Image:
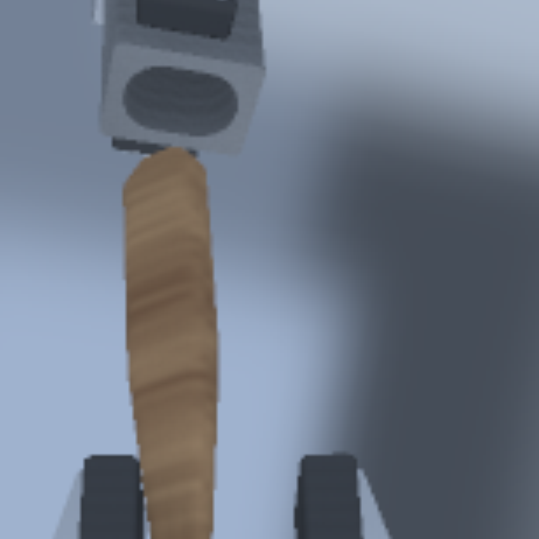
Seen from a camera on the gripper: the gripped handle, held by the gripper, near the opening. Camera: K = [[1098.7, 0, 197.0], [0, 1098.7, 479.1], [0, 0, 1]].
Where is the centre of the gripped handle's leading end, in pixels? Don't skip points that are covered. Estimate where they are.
(163, 161)
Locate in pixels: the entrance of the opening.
(180, 102)
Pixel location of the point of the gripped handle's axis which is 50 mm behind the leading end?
(177, 456)
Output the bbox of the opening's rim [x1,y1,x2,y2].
[123, 66, 238, 136]
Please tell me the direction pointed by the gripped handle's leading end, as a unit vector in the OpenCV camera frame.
[-0.05, -0.88, 0.47]
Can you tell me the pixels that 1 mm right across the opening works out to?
6.4
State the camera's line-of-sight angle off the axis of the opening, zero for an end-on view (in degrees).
38°
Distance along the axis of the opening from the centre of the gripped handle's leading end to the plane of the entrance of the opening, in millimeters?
14.2 mm
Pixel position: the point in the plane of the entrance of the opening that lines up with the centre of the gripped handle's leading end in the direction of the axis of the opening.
(162, 99)
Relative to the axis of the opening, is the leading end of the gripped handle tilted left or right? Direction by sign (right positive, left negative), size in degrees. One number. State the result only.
-1
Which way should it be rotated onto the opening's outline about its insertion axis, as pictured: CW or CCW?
CW
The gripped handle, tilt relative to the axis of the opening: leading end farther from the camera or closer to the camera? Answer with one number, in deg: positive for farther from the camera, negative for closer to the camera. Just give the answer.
-5
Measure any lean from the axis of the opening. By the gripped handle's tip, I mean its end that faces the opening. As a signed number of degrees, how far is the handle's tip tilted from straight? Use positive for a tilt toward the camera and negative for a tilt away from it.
+5°
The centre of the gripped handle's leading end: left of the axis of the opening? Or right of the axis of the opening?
left
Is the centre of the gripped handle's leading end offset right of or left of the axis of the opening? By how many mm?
left, 2.8 mm
